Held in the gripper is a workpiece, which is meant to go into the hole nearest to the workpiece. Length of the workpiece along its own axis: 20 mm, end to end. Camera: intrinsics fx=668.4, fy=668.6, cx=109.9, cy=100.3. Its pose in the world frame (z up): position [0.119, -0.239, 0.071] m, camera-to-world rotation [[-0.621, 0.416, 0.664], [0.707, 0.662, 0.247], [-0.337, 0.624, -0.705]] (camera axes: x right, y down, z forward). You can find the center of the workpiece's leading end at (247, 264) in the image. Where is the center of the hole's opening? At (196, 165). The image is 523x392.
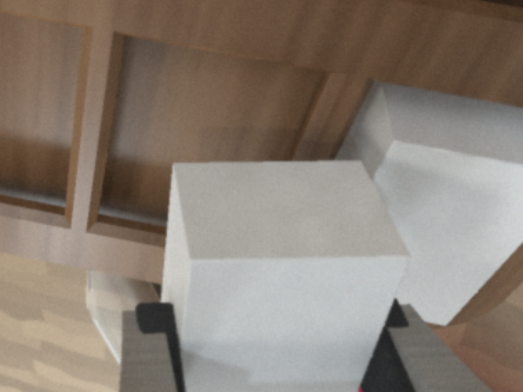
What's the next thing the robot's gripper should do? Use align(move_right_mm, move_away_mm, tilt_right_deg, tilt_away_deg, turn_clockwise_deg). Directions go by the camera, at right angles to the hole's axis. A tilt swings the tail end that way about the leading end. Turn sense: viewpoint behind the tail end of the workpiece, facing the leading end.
align(-10.3, -5.4, -12, 7, 6)
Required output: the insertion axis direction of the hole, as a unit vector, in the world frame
[0.11, -0.15, -0.98]
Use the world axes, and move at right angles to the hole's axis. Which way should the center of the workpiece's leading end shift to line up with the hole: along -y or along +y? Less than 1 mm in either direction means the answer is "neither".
-y
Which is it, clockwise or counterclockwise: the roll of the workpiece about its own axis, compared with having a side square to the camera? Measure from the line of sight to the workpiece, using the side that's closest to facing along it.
Clockwise
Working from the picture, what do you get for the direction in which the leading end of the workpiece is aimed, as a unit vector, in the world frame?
[0.33, -0.20, -0.92]
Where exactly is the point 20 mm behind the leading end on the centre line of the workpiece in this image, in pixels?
(273, 364)
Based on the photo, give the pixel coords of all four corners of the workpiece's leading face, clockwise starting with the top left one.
(172, 161), (360, 159), (305, 345), (156, 348)
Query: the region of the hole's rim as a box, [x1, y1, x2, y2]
[95, 42, 331, 259]
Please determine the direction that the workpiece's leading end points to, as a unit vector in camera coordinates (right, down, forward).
[-0.04, -0.57, 0.82]
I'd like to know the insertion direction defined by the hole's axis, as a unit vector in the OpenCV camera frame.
[0.16, -0.67, 0.73]
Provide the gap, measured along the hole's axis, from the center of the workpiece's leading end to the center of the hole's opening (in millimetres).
18.2 mm
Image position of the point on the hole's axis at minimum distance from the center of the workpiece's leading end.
(189, 241)
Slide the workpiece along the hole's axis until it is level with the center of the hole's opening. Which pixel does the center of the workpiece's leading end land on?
(247, 187)
